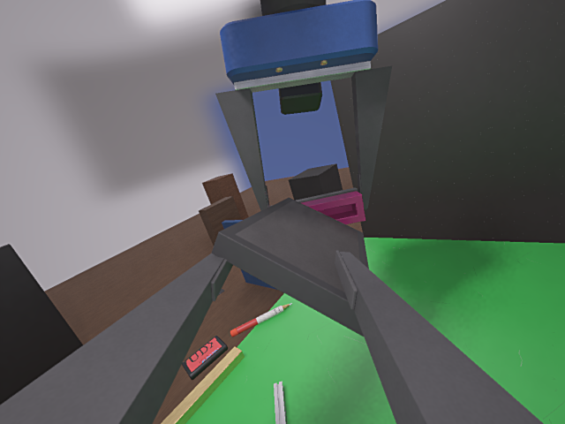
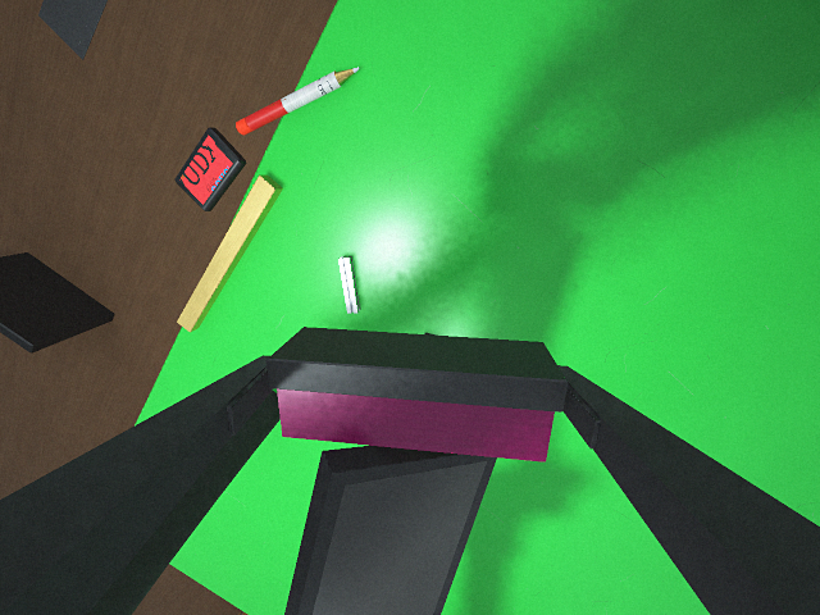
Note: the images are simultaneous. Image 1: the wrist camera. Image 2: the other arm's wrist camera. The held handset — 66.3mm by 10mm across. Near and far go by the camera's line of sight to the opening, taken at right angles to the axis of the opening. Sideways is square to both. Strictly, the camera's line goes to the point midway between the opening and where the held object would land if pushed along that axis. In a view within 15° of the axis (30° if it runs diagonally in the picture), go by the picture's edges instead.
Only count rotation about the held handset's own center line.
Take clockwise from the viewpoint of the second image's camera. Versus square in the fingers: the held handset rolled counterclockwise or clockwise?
Counterclockwise
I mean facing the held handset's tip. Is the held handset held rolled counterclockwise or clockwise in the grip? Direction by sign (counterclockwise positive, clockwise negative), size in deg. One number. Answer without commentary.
+21
